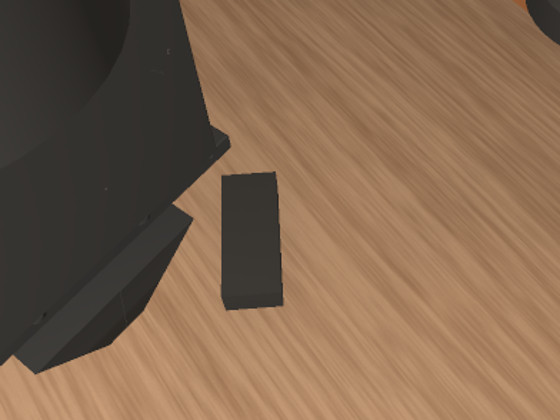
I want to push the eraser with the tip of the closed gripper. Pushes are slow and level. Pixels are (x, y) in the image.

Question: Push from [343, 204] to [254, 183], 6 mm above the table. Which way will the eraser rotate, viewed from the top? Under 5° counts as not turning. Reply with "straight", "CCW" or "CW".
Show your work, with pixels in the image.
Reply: In the image, it goes mostly left.
The center of mass is at [251, 238].
The push's line passes above the center of mass.
Pushing left, above the center of mass, turns it counterclockwise.
Answer: CCW
